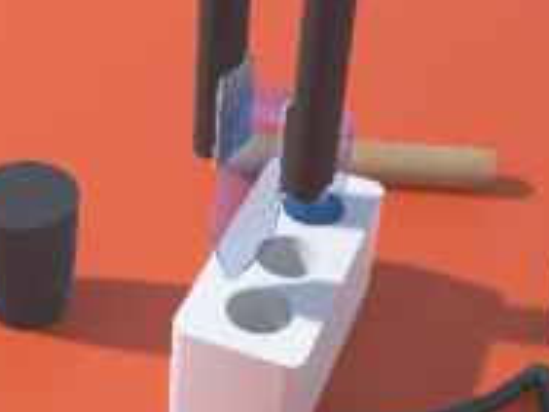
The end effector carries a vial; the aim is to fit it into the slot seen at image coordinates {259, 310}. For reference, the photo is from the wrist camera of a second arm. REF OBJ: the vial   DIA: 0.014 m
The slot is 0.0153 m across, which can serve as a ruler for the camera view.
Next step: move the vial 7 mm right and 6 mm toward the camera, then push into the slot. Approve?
Not yet. Tilt the vial's top 7° left, pivoting on its bottom. Then make that move, and slide it straight in.
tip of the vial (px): x=230, y=275
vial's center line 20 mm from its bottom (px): x=247, y=208
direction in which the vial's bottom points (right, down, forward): [-0.14, 0.78, 0.60]
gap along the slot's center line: 4 mm
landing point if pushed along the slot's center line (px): x=229, y=289
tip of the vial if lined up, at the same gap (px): x=260, y=296
